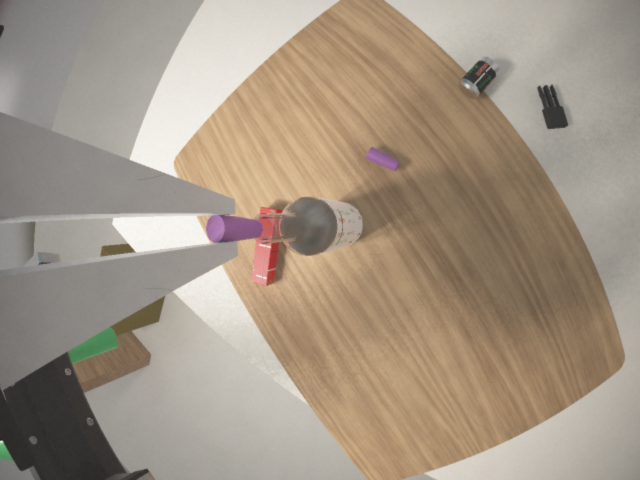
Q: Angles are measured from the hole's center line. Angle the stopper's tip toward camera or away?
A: away
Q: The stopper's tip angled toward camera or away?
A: toward
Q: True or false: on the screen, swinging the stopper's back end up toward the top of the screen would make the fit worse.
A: True
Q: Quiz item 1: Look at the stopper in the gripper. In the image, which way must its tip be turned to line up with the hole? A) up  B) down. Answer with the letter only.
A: A
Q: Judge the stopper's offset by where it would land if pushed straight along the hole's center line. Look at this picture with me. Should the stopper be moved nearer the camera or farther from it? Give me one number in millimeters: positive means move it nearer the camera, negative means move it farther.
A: +3.2 mm
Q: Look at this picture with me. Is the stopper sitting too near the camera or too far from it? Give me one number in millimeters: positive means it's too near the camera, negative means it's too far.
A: -3.2 mm
